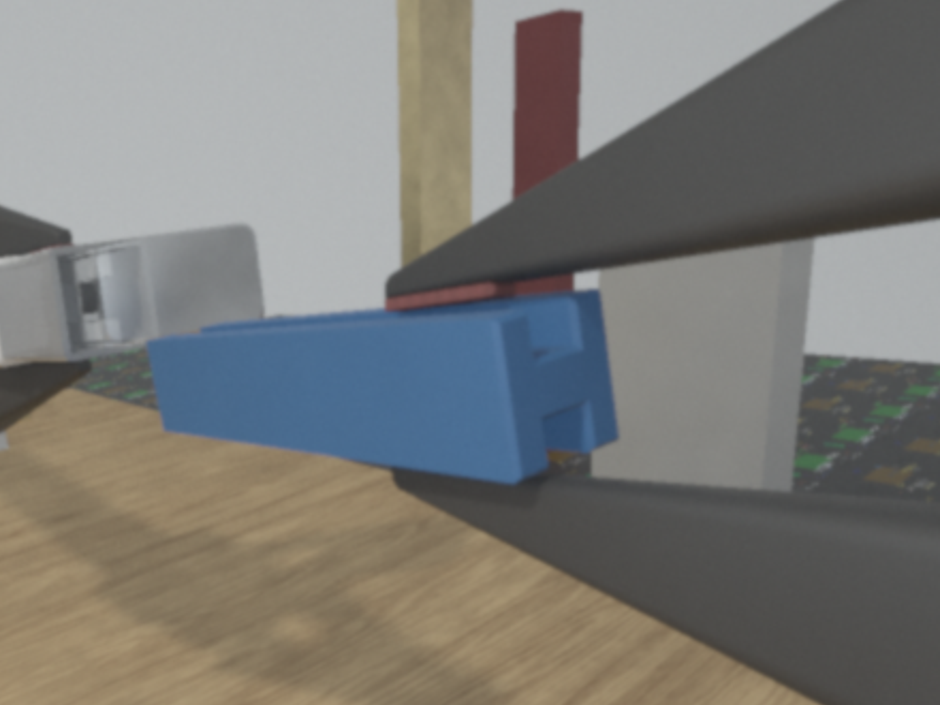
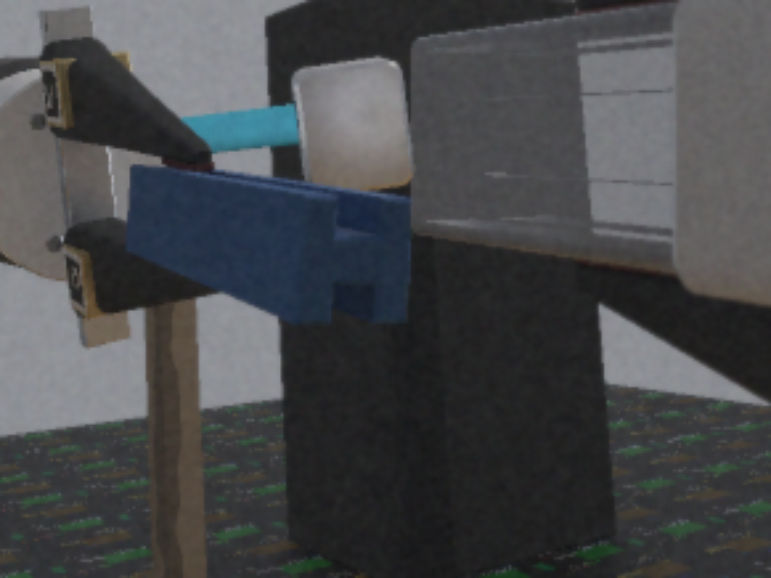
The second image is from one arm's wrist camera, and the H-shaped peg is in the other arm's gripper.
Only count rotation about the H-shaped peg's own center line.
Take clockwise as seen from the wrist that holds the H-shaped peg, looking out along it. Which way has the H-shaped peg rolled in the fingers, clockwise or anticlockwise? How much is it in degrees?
12° anticlockwise
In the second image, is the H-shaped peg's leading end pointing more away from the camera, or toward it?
toward
